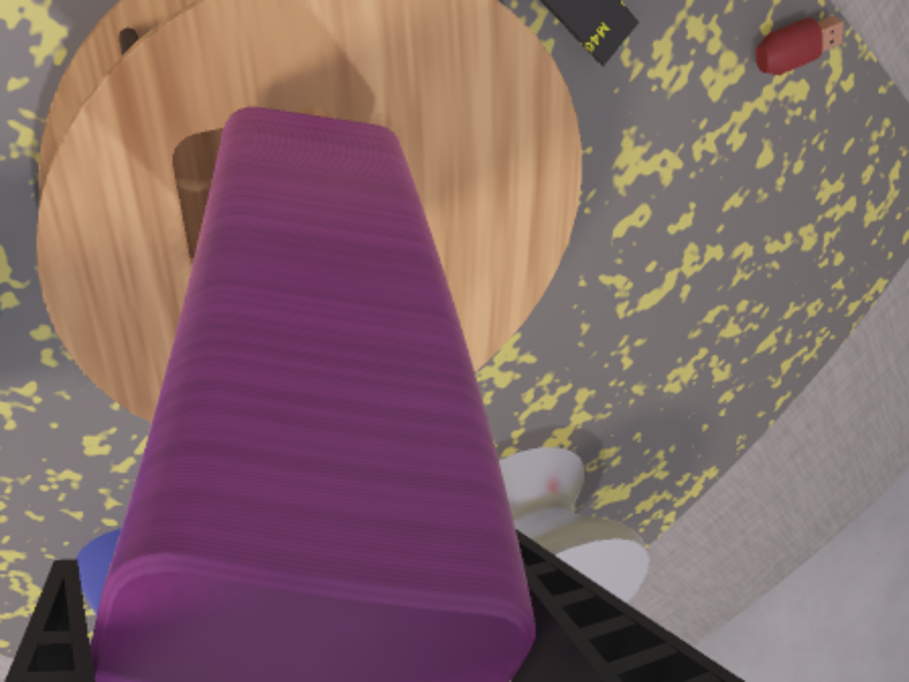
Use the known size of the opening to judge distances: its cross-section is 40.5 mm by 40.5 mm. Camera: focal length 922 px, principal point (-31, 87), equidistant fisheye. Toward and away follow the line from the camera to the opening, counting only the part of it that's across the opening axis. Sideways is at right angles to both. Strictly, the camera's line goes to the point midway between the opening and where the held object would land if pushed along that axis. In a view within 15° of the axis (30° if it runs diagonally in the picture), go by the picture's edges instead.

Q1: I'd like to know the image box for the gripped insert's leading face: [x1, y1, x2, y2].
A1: [207, 106, 400, 287]

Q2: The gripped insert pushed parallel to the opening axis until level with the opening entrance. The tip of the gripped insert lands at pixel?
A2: (287, 166)

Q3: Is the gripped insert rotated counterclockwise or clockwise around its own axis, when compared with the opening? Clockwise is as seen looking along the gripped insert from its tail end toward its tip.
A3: Clockwise

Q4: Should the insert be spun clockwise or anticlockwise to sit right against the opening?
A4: anticlockwise

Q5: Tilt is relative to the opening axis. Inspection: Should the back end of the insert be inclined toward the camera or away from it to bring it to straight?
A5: The back end should be inclined 14° away from the camera.

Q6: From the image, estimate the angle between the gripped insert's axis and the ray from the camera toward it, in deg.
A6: 22

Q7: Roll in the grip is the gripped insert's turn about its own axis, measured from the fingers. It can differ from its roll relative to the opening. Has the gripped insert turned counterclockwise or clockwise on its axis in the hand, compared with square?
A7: Clockwise

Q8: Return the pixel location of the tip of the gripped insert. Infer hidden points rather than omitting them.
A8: (301, 199)

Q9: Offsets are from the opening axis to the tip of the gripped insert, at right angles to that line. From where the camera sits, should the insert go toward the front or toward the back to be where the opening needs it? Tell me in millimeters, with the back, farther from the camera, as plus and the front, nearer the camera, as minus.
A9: +5 mm

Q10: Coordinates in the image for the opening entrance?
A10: (263, 194)

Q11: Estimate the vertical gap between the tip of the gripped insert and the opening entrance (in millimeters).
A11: 15

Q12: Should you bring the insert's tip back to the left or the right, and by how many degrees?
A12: The left, 8°

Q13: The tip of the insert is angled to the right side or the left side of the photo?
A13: It is angled to the right side.

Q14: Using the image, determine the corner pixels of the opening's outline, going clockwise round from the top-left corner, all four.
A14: (167, 139), (335, 102), (348, 244), (193, 278)

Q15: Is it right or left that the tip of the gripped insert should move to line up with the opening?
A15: Left

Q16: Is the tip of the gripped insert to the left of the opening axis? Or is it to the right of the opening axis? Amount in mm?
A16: 8 mm right
